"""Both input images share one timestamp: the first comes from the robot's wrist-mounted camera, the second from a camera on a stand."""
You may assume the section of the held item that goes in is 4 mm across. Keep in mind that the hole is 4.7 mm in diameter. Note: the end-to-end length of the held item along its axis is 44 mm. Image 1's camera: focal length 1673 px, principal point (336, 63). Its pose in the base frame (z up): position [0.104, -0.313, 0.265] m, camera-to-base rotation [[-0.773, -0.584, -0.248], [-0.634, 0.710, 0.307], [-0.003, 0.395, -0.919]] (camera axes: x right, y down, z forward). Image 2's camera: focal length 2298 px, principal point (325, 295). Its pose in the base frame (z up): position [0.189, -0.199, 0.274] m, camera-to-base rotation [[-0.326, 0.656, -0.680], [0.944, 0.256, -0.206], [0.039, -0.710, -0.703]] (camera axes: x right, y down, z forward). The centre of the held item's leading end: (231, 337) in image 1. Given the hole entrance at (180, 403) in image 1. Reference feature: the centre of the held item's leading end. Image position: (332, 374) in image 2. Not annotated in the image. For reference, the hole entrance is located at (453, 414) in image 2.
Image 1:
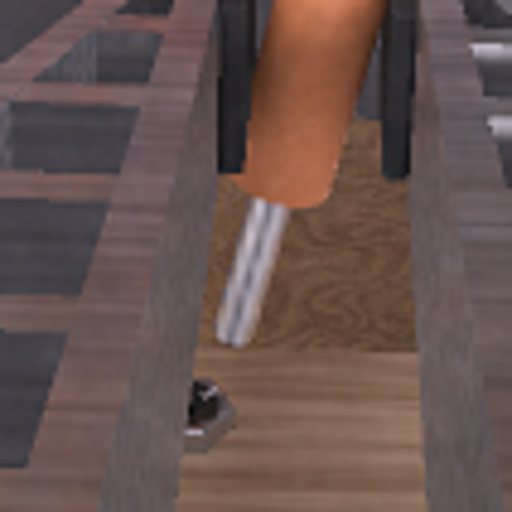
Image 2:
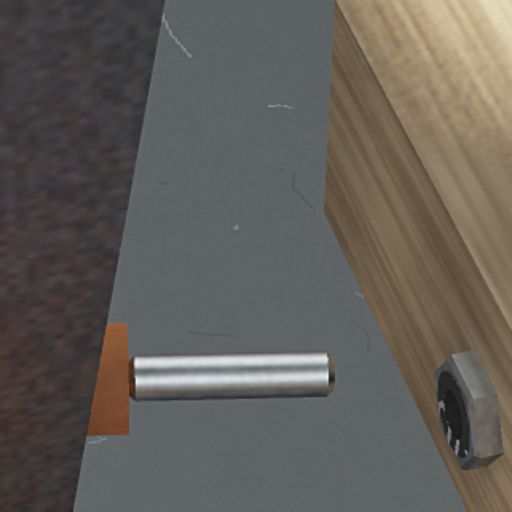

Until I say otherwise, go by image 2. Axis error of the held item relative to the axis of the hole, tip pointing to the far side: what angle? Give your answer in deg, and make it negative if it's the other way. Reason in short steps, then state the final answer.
If it were straight, the held item would be seen about 76° from end-on
It's seen about 84° from end-on
Its tail end leans 84 - 76 = 8° to the far side, so its tip points to the near side
Final answer: -8
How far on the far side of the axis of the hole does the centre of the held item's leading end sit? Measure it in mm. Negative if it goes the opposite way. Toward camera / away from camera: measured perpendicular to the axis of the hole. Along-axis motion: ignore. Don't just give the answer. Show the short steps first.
Image 2: tip at (332, 374), hole at (453, 414)
Image 1: tip at (231, 337), hole at (180, 403)
Let g be the gap along the axis, d the offset away from image 2's camera, and s the offset downward in image 2
s ≈ -5.7 mm
In image 2 it looks 9.6 mm out along the axis: 0.96 g + 0.29 d = 9.6
In image 1 it looks 4.8 mm across the axis (right is positive): 0.72 d - 0.7 s = 4.8
Solving: g = 9.7 mm, d = 1.1 mm
Final answer: 1.1
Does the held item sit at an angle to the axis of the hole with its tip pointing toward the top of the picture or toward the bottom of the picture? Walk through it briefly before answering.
Tip at (332, 374)
20 mm back along its center line: (104, 379)
If it were straight, that would be at (112, 421)
The difference has a component of 43.2 px toward the top of the picture
At about 11.55 px/mm, that's 43.2 / 11.55 = 3.7 mm
Its tail end leans asin(3.7 / 20) = 11° that way, so its tip points toward the bottom of the picture
Final answer: down
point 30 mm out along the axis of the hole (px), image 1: (180, 133)
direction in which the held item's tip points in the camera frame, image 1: [-0.27, 0.88, 0.40]
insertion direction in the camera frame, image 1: [-0.04, 0.92, 0.39]
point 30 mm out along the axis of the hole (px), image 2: (124, 487)
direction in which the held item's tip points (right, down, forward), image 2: [0.99, -0.02, 0.10]
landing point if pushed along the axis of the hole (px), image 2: (436, 352)
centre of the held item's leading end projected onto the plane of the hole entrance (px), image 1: (230, 421)
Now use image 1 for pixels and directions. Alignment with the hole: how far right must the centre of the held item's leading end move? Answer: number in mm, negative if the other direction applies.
-4.9
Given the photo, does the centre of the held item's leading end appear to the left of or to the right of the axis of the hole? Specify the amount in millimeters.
right, 4.9 mm
